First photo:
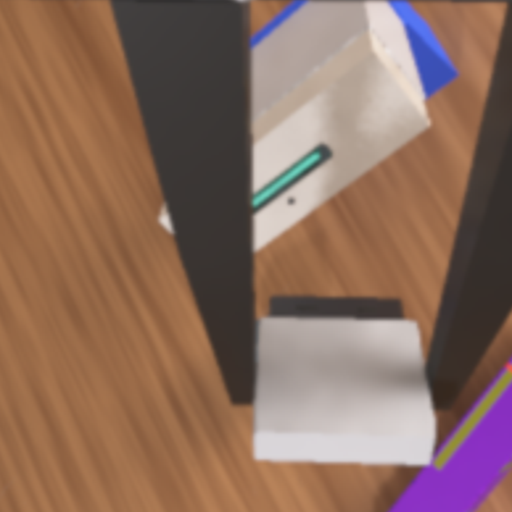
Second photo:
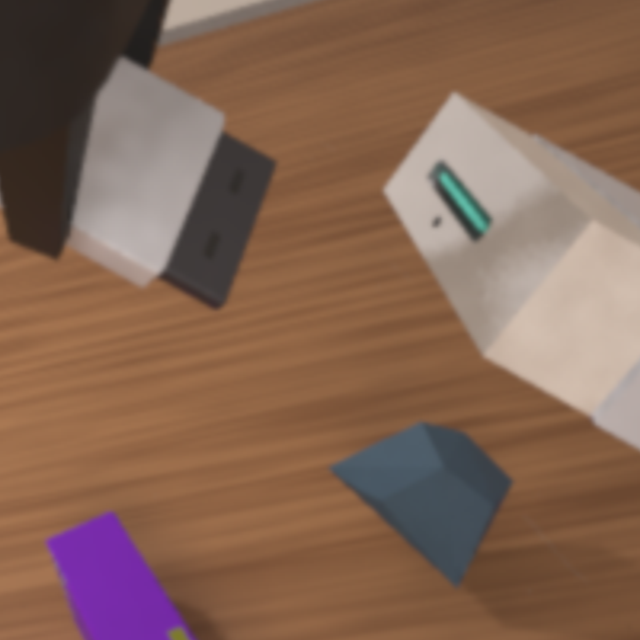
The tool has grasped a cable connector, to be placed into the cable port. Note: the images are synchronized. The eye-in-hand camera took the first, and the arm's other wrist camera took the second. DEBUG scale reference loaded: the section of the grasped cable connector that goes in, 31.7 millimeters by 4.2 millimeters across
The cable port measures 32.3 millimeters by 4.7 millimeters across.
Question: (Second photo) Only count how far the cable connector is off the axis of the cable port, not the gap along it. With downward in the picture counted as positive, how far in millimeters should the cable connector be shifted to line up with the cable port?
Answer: -22.5 mm

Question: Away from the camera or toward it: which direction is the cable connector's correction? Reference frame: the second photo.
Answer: Toward the camera.

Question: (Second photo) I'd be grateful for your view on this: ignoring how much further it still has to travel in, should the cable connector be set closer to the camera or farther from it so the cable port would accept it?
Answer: closer

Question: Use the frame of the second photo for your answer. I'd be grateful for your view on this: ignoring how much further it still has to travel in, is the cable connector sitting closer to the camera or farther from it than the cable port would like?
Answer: farther
